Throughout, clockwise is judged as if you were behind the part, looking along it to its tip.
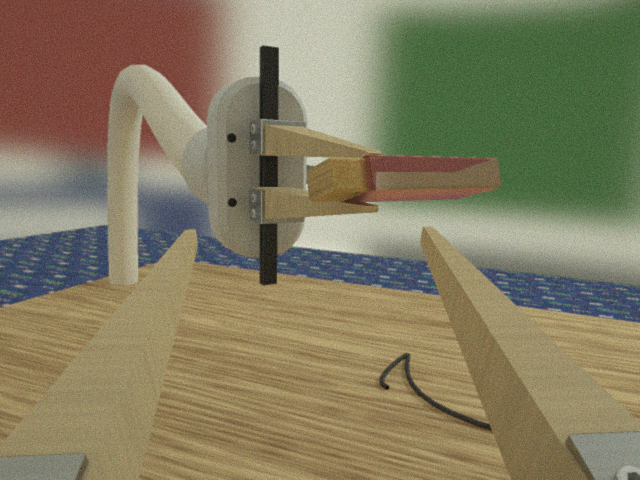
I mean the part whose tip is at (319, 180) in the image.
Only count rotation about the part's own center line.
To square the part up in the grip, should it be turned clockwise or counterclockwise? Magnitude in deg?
Counterclockwise, 17°
